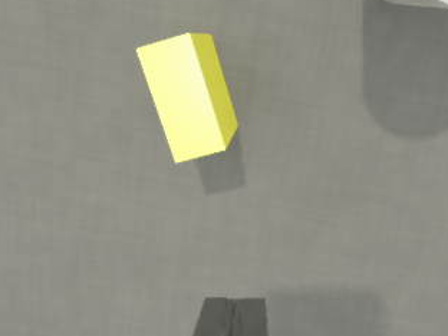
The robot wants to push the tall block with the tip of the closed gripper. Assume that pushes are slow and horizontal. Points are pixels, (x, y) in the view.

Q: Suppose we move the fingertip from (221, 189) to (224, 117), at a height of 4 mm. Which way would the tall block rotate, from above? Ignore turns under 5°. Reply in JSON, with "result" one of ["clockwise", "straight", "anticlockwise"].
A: {"result": "anticlockwise"}
